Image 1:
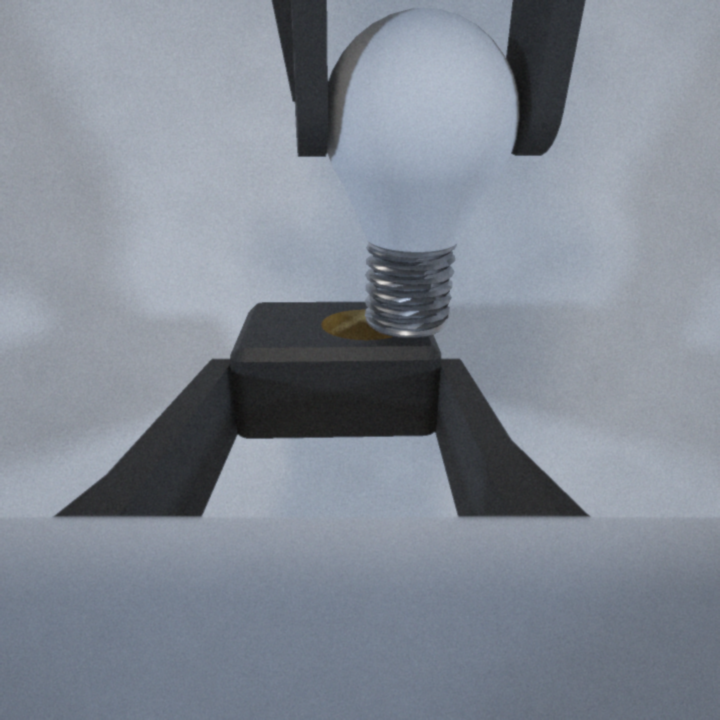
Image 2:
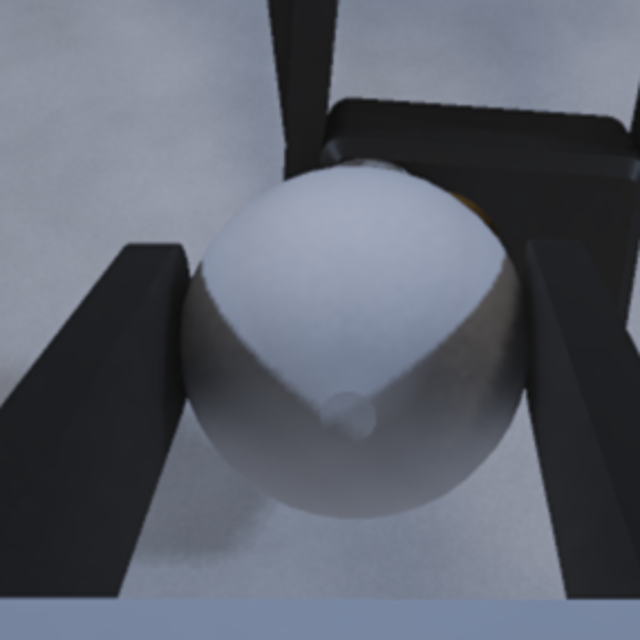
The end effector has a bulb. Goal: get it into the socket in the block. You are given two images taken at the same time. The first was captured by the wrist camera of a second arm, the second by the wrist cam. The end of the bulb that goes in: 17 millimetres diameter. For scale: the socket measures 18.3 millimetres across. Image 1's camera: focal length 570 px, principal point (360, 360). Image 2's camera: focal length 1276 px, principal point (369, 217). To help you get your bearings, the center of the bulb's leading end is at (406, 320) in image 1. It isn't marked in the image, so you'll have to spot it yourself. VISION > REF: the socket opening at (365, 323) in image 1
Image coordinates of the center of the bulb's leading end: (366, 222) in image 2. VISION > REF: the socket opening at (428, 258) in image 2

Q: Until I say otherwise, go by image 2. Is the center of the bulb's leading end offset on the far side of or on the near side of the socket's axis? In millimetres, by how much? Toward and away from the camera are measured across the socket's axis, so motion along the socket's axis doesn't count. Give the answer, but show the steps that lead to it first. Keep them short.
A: Image 2: leading end at (366, 222), socket at (428, 258)
Image 1: leading end at (406, 320), socket at (365, 323)
Let g be the gap along the axis, d the offset away from image 2's camera, and s the offset to the right in image 2
s ≈ -7.7 mm
In image 2 it looks -4.6 mm out along the axis: 0.41 g + 0.91 d + 0.05 s = -4.6
In image 1 it looks 0.7 mm out along the axis: 0.94 g + 0.35 d - 0.04 s = 0.7
Solving: g = 2.6 mm, d = -5.8 mm
So: Near side, 5.8 mm
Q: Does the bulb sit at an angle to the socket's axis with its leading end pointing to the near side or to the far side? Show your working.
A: Leading end at (366, 222)
50 mm back along its center line: (349, 401)
If it were straight, that would be at (351, 447)
The difference has a component of 44.5 px to the near side
At about 10.29 px/mm, that's 44.5 / 10.29 = 4.3 mm
Its back end leans asin(4.3 / 50) = 5° that way, so its leading end points to the far side
So: Far side
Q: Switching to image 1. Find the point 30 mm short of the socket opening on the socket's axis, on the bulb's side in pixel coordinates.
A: (366, 173)
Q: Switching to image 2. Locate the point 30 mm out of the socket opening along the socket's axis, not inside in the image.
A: (434, 376)
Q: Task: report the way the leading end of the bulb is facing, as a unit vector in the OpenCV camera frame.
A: [0.03, -0.29, 0.96]
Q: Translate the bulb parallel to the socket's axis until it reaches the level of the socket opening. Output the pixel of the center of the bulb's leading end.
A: (366, 215)
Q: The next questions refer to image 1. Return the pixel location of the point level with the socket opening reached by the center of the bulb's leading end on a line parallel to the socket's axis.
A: (406, 332)
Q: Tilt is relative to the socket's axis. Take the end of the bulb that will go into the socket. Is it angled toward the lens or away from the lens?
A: Away from the lens
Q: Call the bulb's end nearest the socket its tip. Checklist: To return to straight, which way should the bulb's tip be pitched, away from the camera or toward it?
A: The tip should be pitched 5° toward the camera.
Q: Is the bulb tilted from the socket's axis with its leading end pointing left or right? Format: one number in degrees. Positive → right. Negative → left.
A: -1
